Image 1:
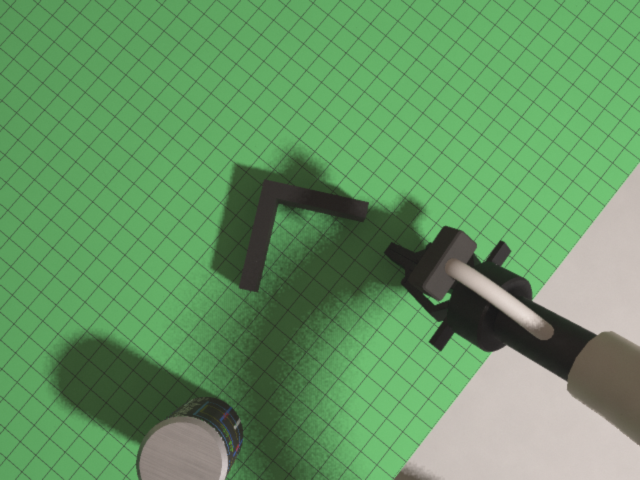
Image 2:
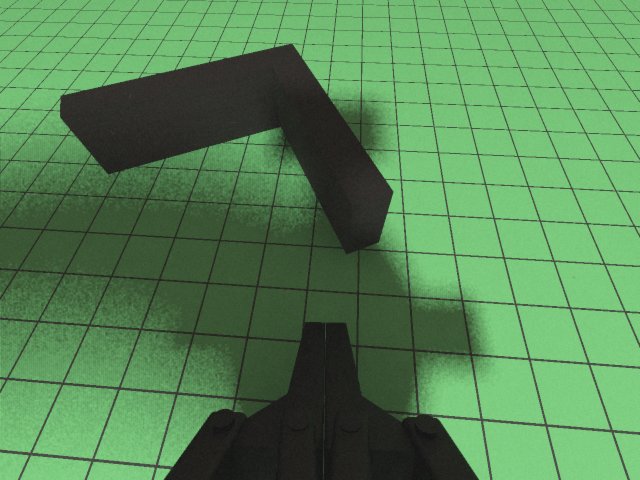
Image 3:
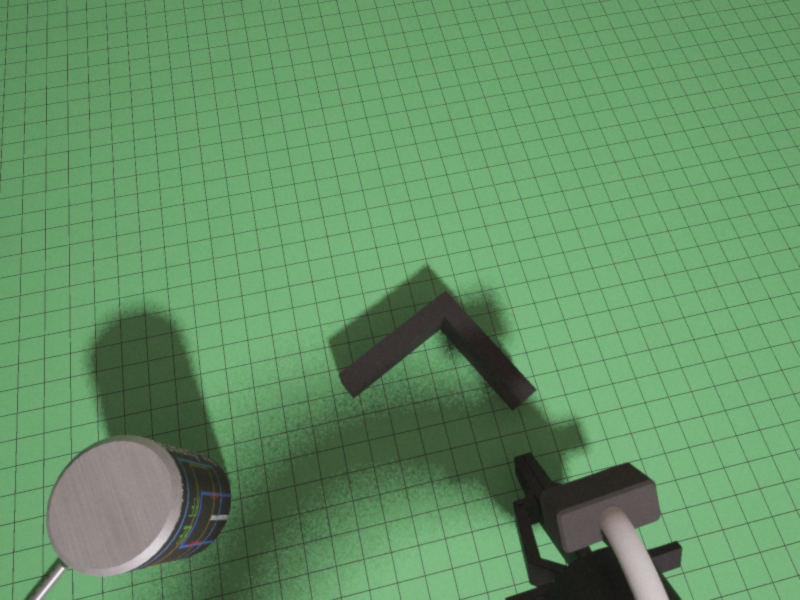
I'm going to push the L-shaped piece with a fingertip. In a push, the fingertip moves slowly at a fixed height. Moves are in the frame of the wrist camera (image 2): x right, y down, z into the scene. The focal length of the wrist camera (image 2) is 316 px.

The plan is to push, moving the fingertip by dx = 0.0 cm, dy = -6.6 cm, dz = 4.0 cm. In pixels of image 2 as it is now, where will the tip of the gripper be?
[323, 175]

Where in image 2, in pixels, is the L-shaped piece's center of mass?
[252, 127]

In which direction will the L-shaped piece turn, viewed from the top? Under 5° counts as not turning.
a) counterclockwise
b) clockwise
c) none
a
